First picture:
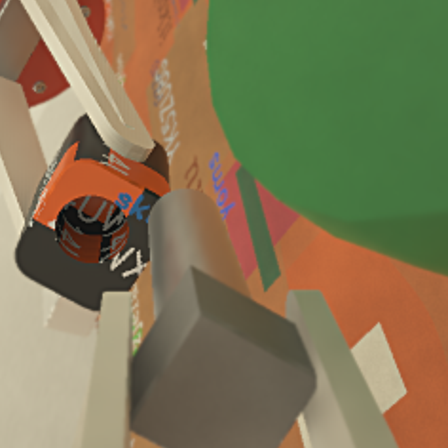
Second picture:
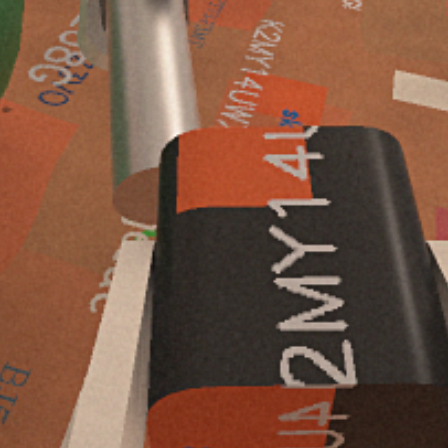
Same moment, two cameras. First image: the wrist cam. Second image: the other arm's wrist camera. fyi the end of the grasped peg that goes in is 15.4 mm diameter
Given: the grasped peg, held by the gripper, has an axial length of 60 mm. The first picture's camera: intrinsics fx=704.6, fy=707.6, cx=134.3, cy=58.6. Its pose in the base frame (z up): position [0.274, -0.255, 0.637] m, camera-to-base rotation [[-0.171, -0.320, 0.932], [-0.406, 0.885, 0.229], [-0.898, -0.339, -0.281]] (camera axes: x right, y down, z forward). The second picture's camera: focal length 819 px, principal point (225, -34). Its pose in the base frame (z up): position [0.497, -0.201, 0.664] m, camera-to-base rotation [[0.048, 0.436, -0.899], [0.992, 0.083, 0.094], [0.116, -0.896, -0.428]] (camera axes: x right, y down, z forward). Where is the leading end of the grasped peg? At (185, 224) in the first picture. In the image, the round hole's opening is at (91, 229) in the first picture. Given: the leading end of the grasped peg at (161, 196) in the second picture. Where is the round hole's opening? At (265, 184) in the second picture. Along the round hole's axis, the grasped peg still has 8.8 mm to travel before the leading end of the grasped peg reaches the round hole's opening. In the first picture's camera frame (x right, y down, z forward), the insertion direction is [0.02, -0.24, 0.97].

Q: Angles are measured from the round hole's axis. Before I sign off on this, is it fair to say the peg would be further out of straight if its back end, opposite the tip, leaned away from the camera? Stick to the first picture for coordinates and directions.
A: No

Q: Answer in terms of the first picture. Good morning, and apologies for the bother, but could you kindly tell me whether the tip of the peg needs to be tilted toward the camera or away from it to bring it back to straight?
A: Toward

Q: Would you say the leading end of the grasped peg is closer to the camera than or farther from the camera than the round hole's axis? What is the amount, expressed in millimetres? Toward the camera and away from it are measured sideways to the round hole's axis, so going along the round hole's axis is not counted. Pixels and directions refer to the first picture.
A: closer, 6 mm

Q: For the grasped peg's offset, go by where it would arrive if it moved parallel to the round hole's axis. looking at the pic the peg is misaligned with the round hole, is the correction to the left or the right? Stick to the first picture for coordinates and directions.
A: to the left

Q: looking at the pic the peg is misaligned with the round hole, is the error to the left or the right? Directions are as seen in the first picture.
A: to the right

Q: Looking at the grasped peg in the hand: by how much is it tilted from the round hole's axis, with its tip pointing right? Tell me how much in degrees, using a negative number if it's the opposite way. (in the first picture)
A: -1
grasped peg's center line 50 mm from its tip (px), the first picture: (214, 359)
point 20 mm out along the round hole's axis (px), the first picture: (83, 279)
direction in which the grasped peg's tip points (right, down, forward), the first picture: [-0.01, -0.13, 0.99]
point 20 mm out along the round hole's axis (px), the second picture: (257, 80)
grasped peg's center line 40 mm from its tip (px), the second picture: (146, 21)
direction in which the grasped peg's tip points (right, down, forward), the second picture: [0.13, 0.64, -0.76]
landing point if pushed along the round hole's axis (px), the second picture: (159, 245)
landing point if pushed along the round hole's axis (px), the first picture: (183, 205)

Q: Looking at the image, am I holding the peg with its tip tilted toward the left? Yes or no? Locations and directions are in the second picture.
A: No

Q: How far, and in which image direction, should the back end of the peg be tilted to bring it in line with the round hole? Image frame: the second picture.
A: 6° to the right
